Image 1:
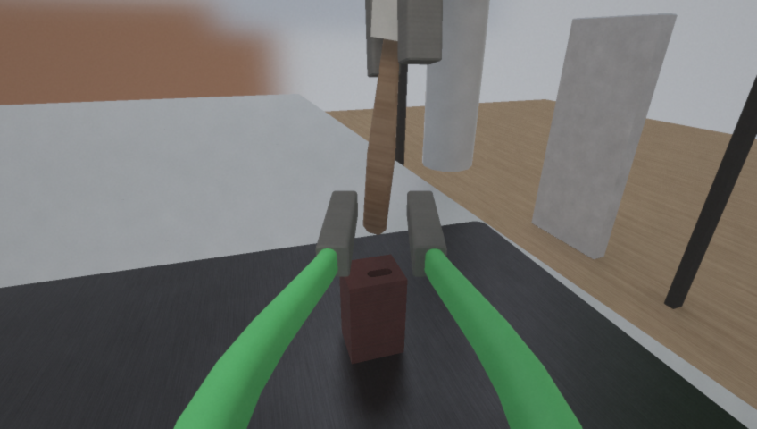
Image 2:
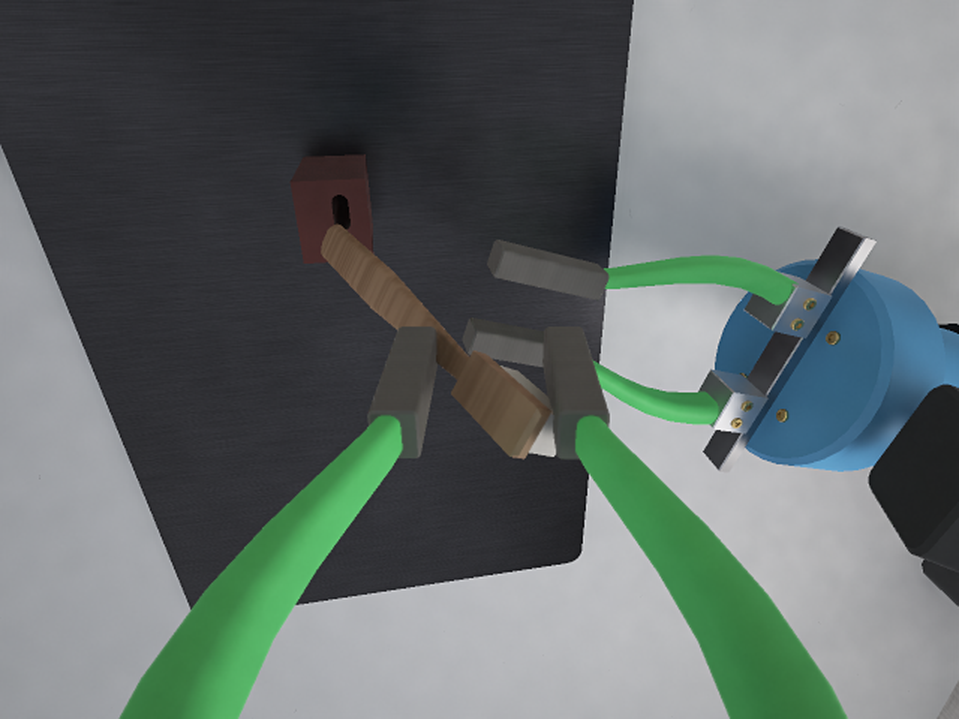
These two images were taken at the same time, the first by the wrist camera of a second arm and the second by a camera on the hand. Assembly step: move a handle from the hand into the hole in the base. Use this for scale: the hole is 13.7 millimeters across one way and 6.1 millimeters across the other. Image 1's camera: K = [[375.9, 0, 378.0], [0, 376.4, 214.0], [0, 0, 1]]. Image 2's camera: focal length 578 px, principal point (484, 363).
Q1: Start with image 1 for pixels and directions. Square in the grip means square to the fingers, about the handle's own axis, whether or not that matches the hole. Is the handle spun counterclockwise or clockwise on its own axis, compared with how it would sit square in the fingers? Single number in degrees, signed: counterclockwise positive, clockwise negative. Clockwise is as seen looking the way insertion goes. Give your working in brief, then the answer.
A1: Across its leading end, its midline runs from (367, 230) to (380, 233)
Square in the fingers, that would run from (367, 233) to (380, 230)
So it's rolled about 33° clockwise
Answer: -33
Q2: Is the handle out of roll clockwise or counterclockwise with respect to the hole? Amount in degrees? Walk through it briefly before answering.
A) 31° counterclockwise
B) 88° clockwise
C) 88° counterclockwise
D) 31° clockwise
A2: Across its leading end, its midline runs from (367, 230) to (380, 233)
Matched to the hole, that would run from (367, 232) to (380, 230)
So it's rolled about 31° clockwise
Answer: D
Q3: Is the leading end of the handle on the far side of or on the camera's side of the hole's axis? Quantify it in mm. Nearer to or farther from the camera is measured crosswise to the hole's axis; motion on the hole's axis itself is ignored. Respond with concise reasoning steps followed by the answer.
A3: Image 1: leading end at (374, 231), hole at (379, 272)
Image 2: leading end at (328, 237), hole at (341, 213)
Let g be the gap along the axis, d the offset away from image 1's camera, and s the offset to the right in image 1
s ≈ -3.1 mm
In image 1 it looks 21.1 mm out along the axis: 0.83 g + 0.56 d + 0.01 s = 21.1
In image 2 it looks -2.8 mm across the axis (right is positive): -1.0 d + 0.03 s = -2.8
Solving: g = 23.6 mm, d = 2.7 mm
Answer: Far side, 2.7 mm
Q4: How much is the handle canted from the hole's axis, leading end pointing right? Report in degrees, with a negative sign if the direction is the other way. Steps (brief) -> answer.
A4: Leading end at (374, 231)
50 mm back along its center line: (381, 153)
If it were straight, that would be at (374, 136)
The difference has a component of 6.9 px right
At about 2.24 px/mm, that's 6.9 / 2.24 = 3.1 mm
Its tail end leans asin(3.1 / 50) = 4° that way, so its leading end points left
Answer: -4
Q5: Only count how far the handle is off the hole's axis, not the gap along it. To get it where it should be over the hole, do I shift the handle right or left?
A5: right
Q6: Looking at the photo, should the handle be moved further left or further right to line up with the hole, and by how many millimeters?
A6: Further right, 3.1 mm
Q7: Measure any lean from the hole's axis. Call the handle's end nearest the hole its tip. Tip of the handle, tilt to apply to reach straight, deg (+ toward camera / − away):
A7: 20°
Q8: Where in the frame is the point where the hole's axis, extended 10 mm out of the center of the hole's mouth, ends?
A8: (379, 256)
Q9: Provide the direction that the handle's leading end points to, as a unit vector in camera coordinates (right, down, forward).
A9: [-0.07, 0.70, 0.71]
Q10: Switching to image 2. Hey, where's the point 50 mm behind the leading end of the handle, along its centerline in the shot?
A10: (383, 291)
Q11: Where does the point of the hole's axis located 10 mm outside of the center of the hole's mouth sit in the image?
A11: (340, 220)
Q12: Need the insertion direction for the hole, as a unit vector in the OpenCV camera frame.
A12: [-0.17, -0.49, 0.86]
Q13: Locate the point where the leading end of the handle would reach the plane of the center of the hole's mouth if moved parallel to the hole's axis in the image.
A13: (332, 219)
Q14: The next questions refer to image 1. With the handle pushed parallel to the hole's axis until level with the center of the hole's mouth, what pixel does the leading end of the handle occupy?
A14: (373, 269)
